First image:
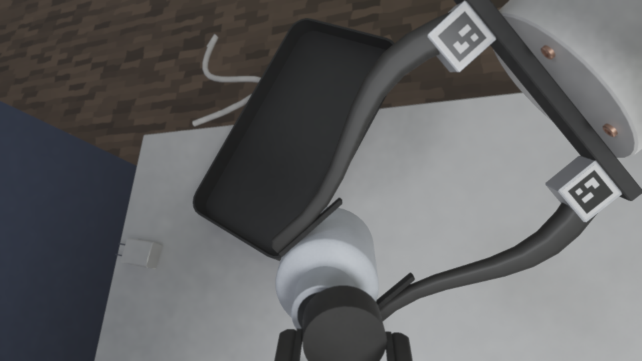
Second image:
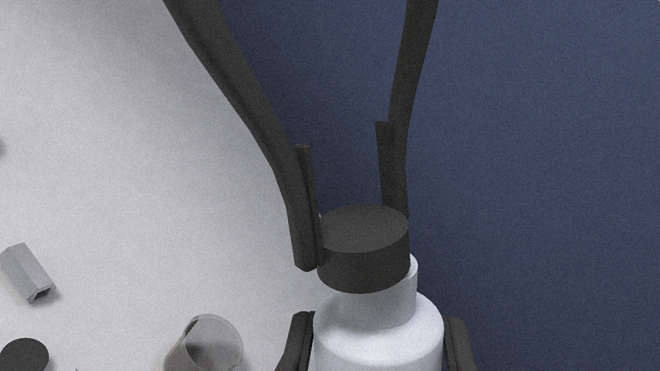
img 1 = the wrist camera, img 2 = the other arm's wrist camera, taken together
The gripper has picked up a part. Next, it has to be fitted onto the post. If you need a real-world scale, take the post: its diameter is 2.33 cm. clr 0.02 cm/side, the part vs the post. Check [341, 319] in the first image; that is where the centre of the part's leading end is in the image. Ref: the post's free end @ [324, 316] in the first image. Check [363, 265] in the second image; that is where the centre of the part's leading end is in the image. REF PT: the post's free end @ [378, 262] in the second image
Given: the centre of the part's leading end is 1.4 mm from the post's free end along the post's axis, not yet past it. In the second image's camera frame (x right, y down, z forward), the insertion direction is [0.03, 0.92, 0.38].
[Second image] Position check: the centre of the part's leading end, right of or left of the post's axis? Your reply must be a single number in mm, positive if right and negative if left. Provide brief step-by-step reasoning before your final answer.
Leading end at [363, 265], post at [378, 262]
Gap along the axis ≈ 1.4 mm
Pushed straight on, it lands at [363, 269]
Its miss has a component of 15.0 px left
Scale that way ≈ 3.41 px/mm
Offset = 15.0 / 3.41 = 4.4 mm
So: -4.4
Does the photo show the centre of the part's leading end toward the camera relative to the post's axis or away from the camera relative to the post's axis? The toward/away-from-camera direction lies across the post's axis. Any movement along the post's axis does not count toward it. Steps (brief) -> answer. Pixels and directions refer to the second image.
The second image: leading end at [363, 265], post at [378, 262]
The first image: leading end at [341, 319], post at [324, 316]
Let g be the gap along the axis, d the offset away from the second image's camera, and s the offset to the right in the second image
s ≈ -4.4 mm
In the second image it looks -1.1 mm out along the axis: 0.85 g + 0.52 d + 0.01 s = -1.1
In the first image it looks 6.1 mm across the axis (right is positive): -0.67 d - 0.75 s = 6.1
Solving: g = 1.3 mm, d = -4.2 mm
So: toward
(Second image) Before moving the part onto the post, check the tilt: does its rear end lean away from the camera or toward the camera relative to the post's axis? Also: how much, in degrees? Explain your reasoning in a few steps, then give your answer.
If it were straight, the part would be seen about 58° from end-on
It's seen about 56° from end-on
Its rear end leans 58 - 56 = 2° toward the camera, so its leading end points away from the camera
So: toward, 2 deg
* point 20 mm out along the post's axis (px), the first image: [321, 351]
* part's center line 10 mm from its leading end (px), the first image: [344, 337]
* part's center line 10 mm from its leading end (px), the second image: [360, 235]
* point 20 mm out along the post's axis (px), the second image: [379, 200]
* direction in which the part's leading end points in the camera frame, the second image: [0.12, 0.91, 0.41]
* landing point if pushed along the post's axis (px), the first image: [341, 317]
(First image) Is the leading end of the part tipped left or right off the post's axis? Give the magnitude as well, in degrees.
left, 5 deg
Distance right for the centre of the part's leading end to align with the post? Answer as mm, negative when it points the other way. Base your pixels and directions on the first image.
-6.1
